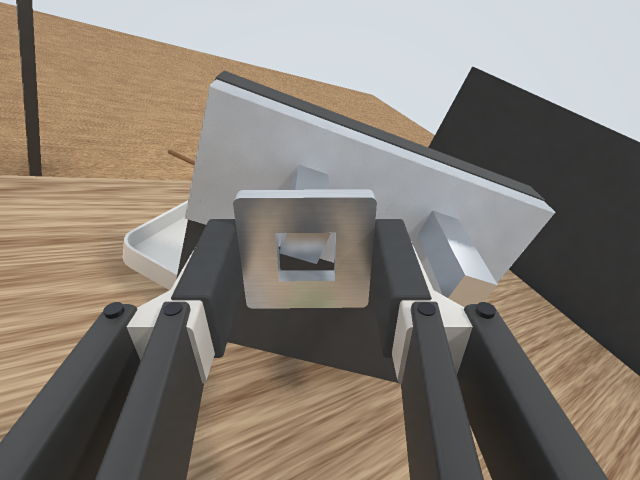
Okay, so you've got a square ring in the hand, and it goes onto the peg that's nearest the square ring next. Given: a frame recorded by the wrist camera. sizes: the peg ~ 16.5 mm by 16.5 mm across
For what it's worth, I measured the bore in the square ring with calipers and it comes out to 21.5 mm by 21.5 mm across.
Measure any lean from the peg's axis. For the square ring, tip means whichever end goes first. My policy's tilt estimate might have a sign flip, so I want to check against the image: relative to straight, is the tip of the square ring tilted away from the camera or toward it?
The tip is tilted away from the camera.
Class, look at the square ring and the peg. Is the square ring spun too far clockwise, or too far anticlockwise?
anticlockwise
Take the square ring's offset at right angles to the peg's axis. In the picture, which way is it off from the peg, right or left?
right
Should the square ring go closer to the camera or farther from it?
Farther
